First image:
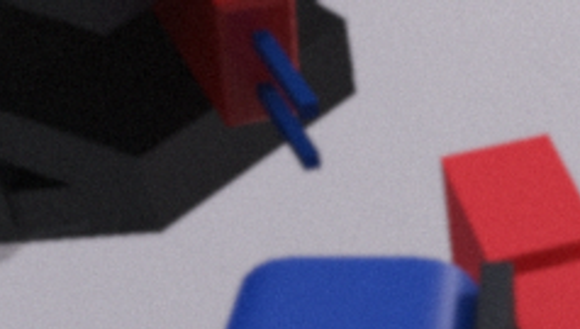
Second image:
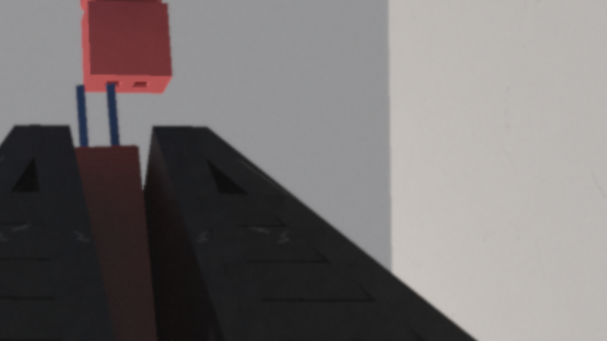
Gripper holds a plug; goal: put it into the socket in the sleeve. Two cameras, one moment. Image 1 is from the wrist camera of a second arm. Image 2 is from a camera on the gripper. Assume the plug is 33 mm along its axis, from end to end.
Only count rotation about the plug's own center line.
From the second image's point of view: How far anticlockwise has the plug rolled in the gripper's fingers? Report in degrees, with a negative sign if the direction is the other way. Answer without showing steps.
+6
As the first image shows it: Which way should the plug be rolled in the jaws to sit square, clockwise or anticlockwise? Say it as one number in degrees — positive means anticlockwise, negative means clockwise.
+6
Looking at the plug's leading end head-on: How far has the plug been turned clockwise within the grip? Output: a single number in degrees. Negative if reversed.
+6
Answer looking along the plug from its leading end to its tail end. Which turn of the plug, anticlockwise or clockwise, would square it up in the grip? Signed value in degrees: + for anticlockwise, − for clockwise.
+6
